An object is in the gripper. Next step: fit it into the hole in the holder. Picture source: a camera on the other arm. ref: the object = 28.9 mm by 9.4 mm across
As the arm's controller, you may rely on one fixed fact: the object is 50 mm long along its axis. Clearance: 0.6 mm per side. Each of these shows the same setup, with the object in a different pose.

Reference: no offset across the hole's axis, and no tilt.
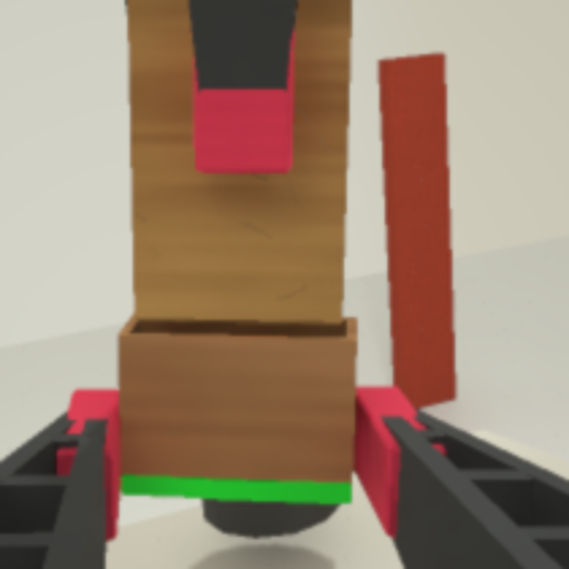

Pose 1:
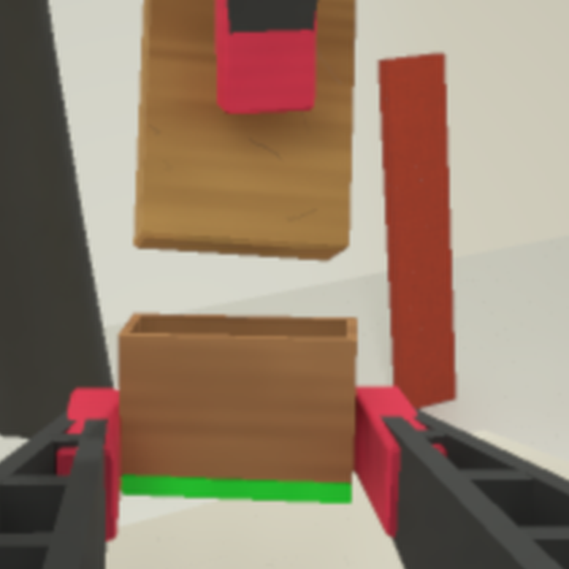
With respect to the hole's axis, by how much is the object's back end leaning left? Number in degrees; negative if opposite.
-2
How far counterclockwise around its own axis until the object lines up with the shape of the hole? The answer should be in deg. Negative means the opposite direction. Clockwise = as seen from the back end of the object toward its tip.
-16
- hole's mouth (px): (240, 326)

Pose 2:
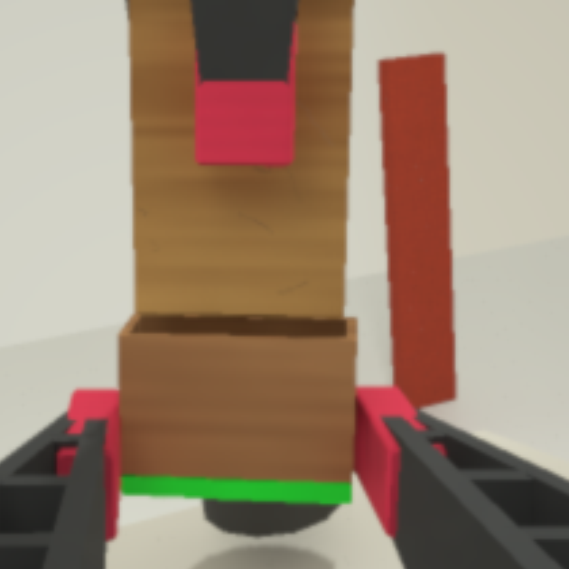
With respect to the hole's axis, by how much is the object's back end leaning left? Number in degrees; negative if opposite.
0
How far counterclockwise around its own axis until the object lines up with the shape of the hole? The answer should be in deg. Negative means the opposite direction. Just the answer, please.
0
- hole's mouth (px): (240, 326)

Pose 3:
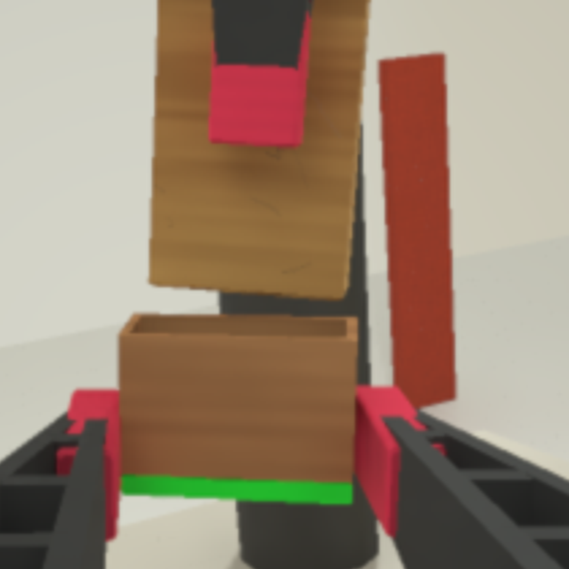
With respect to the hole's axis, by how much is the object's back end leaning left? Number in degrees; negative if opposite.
-3
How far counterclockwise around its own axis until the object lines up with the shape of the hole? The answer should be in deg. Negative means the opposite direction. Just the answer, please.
+4
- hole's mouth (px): (240, 326)

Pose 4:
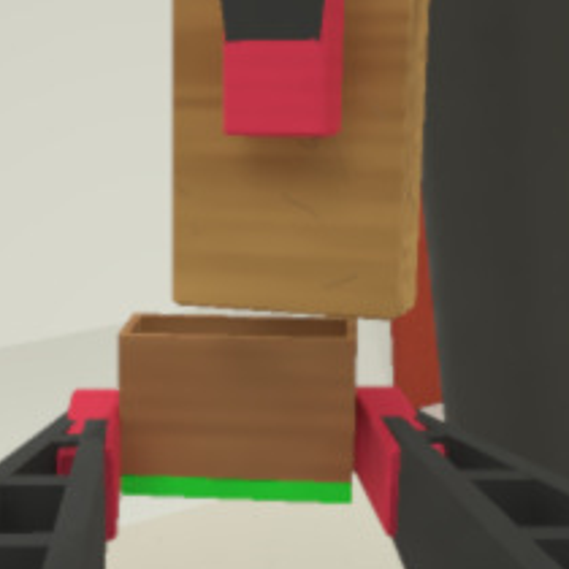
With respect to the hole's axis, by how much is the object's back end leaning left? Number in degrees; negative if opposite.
0
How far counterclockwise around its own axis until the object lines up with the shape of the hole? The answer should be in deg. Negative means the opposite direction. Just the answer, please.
+17
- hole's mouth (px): (240, 326)
